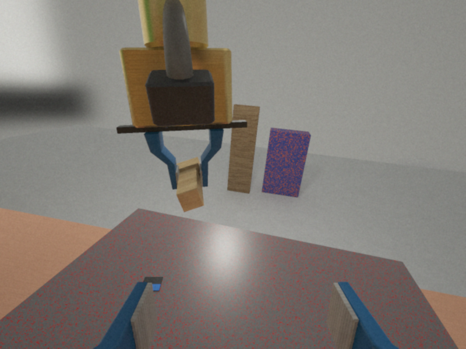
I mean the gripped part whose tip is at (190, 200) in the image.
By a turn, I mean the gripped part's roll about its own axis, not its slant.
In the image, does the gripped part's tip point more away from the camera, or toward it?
toward

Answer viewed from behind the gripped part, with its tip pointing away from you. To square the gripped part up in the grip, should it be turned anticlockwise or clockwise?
anticlockwise

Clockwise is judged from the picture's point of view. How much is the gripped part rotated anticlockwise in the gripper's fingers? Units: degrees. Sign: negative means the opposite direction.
15

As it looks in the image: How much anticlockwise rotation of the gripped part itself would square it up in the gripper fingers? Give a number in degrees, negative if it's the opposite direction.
-15
